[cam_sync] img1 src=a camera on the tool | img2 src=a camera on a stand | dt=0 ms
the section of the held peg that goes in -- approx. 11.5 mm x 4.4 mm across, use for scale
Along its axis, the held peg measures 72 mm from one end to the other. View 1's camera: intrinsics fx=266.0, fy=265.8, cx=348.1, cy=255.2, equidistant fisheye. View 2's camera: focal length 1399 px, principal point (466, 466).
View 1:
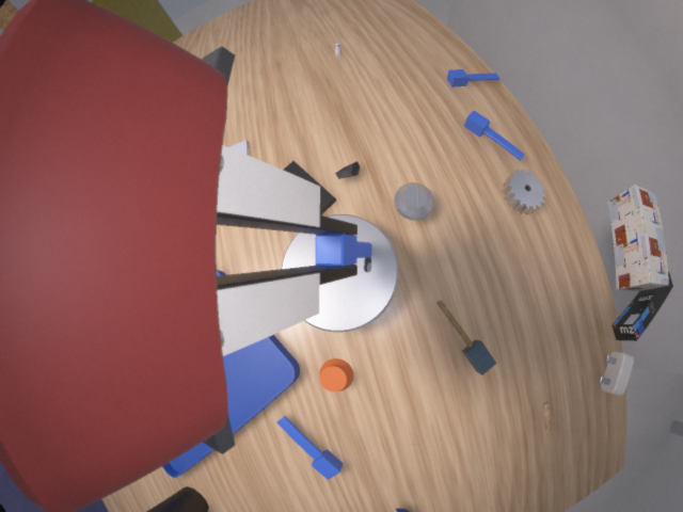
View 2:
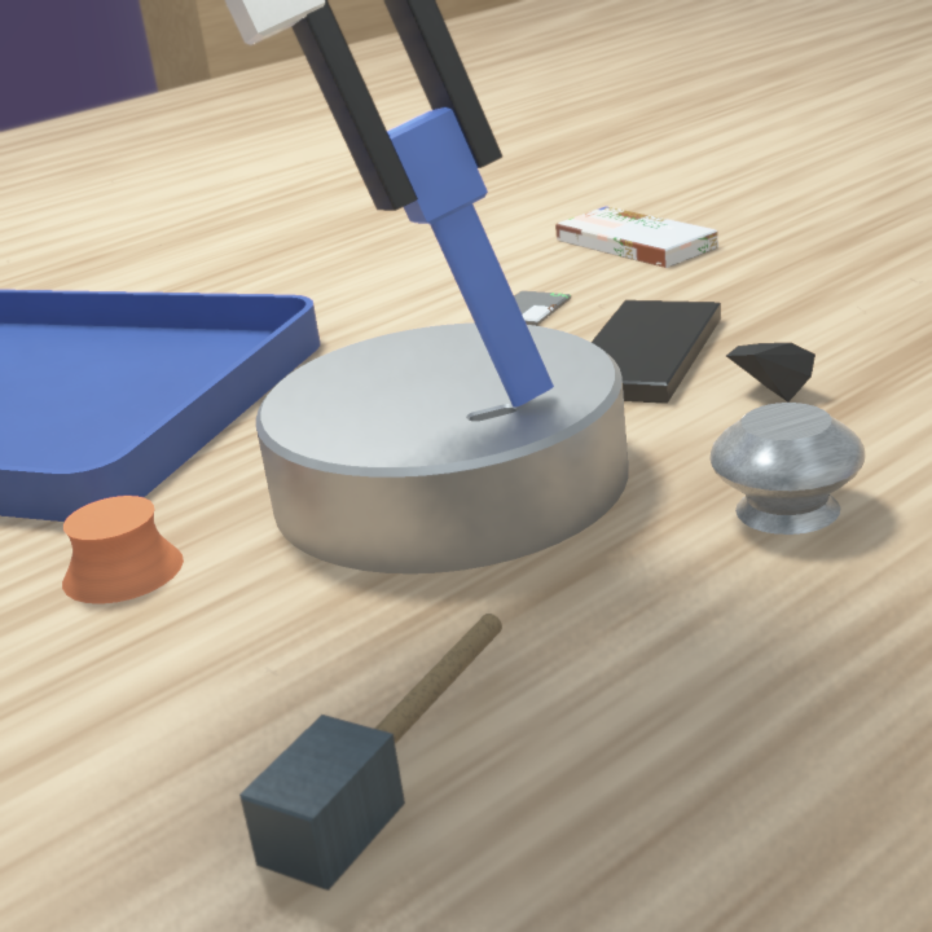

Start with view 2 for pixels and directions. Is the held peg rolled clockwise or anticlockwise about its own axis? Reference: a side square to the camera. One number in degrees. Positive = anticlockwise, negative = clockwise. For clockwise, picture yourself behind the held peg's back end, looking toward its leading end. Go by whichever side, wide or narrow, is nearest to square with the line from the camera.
14
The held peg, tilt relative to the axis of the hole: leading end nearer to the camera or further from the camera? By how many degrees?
nearer, 8 degrees
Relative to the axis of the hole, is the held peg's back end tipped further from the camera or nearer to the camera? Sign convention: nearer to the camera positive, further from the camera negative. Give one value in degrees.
-8
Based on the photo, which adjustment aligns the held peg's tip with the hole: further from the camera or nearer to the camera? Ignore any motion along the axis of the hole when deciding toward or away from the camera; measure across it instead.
nearer
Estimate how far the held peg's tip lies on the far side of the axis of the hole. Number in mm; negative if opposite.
3.2
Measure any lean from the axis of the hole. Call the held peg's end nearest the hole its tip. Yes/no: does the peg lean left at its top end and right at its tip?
yes
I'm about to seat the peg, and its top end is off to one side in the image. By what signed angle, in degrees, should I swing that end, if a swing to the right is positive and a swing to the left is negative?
17°
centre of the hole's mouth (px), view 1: (367, 264)
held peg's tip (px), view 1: (369, 249)
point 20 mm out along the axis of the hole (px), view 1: (365, 258)
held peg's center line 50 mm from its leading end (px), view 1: (344, 249)
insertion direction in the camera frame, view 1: [0.14, 0.22, 0.97]
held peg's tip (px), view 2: (533, 396)
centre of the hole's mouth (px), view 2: (492, 412)
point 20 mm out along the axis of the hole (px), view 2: (483, 336)
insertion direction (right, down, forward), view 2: [0.12, 0.89, 0.44]
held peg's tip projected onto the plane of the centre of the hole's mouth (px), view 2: (533, 402)
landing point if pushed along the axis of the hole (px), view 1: (369, 250)
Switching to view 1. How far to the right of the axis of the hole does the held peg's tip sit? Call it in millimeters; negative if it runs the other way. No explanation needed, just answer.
1.2
